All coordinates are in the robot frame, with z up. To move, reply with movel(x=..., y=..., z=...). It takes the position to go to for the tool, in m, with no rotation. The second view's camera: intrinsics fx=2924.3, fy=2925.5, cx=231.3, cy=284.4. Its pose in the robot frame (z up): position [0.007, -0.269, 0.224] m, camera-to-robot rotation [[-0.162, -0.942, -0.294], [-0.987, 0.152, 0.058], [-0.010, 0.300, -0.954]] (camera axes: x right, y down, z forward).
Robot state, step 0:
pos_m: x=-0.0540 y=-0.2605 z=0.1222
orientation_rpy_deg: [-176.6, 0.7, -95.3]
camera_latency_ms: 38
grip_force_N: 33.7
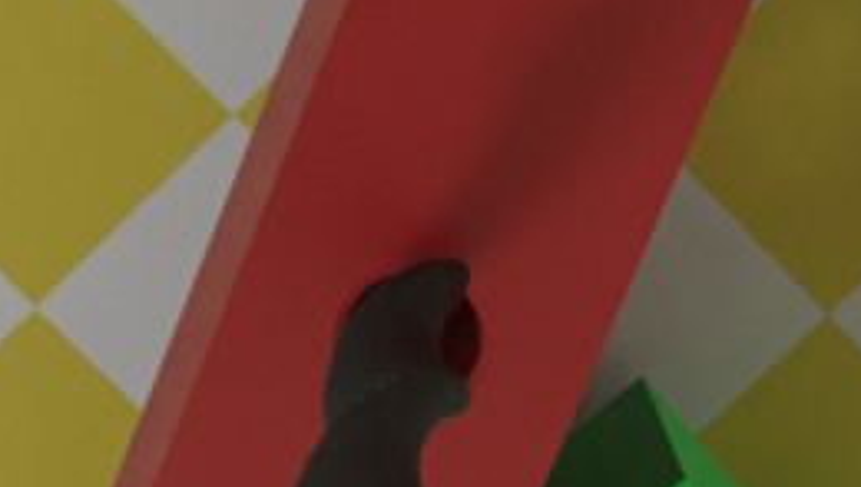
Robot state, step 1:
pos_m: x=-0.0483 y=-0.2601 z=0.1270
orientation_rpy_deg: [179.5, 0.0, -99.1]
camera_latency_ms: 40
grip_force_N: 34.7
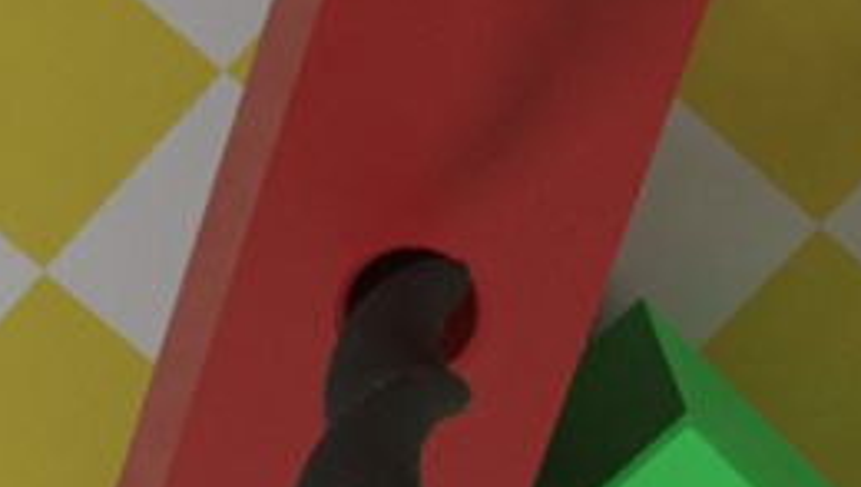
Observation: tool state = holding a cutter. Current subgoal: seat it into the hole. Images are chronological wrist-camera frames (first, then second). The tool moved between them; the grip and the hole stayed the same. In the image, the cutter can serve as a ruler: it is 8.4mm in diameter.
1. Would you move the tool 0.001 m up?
movel(x=-0.0483, y=-0.2601, z=0.1280)
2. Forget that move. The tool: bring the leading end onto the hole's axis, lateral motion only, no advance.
movel(x=-0.0513, y=-0.2598, z=0.1270)
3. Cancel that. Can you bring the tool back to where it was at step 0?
movel(x=-0.0540, y=-0.2605, z=0.1222)
